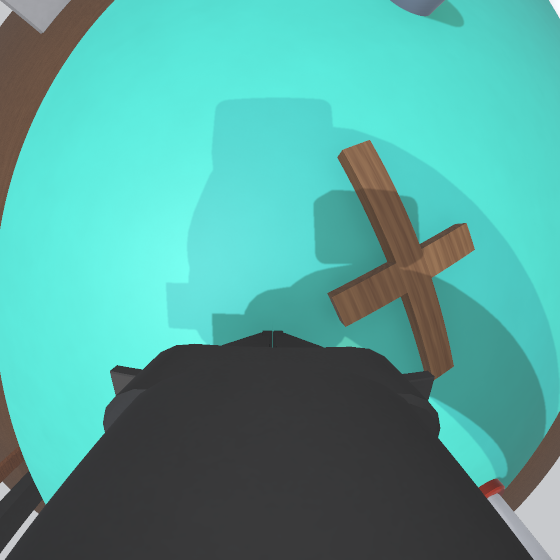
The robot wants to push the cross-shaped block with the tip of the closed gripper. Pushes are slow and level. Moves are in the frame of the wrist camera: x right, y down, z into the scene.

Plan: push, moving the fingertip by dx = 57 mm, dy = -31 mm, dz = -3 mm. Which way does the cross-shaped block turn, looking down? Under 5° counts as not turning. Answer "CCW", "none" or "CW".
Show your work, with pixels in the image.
The push goes from (272, 345) to (376, 288).
In the image, it goes mostly right.
The center of mass is at (409, 269).
The push's line passes through the center of mass.
Pushing right, through the center of mass, slides it with almost no turn.
Answer: none

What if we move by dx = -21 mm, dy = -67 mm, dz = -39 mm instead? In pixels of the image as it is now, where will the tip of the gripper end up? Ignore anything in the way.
(218, 200)

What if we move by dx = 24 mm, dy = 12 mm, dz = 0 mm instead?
(315, 365)

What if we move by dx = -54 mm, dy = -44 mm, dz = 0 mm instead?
(176, 264)

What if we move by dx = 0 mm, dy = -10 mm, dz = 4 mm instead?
(272, 326)
